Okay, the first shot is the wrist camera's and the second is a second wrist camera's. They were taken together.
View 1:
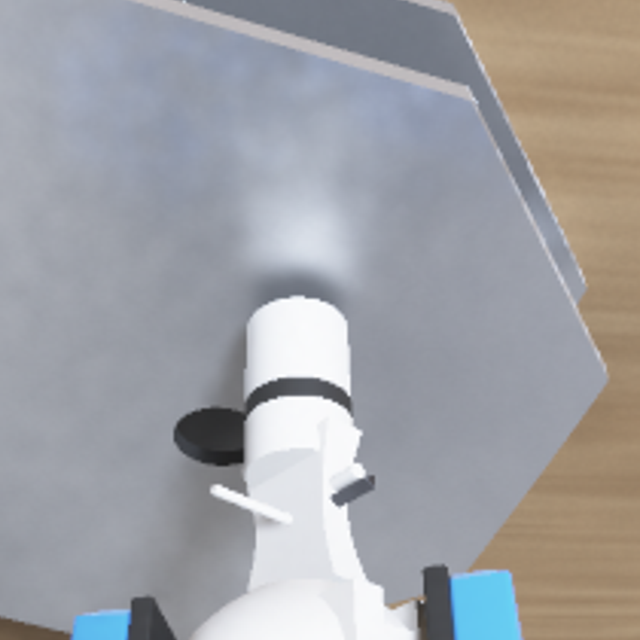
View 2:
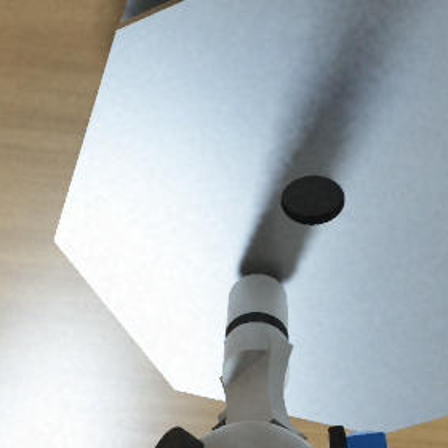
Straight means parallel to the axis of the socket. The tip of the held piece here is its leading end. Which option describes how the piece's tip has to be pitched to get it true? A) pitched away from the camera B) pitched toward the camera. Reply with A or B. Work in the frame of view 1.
A

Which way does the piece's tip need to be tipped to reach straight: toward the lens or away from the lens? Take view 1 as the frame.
Away from the lens, by 8°.

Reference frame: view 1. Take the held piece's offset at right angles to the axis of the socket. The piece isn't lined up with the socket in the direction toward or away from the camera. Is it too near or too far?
Too near

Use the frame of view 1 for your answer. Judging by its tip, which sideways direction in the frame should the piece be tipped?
Right

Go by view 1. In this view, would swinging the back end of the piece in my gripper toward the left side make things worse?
No

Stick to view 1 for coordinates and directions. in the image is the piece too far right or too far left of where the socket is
too far right

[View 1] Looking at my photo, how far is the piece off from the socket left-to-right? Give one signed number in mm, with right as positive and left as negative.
+8.3 mm

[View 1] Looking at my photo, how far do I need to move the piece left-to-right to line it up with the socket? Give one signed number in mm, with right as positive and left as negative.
-8.3 mm
